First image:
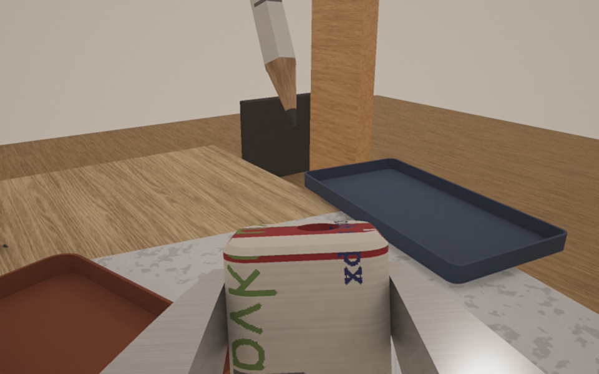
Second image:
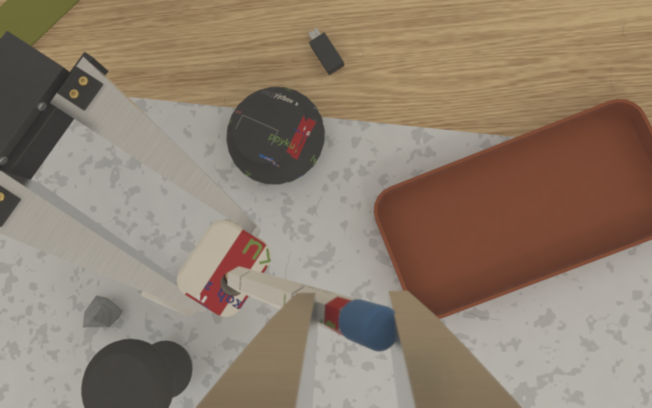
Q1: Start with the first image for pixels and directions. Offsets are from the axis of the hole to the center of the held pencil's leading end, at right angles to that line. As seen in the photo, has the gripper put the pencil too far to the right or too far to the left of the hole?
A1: It has put it too far to the left.
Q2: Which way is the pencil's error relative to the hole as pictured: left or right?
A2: Left
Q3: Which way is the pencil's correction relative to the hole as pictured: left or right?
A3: Right
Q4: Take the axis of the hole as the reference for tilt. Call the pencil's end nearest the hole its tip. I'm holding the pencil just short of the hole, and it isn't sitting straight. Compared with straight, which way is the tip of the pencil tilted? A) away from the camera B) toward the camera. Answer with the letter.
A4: B
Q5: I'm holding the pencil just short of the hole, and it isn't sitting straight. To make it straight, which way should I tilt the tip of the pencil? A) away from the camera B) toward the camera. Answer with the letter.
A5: A
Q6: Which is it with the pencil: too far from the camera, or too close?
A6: Too close to the camera, 6 mm.
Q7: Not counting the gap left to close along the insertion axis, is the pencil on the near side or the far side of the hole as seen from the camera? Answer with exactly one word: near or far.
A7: near
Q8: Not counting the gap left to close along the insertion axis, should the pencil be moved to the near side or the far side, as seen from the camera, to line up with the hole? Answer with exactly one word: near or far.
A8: far
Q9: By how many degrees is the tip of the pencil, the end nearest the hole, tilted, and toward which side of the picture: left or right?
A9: 10.3° to the right
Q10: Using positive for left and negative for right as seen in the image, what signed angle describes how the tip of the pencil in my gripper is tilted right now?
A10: -10.3°
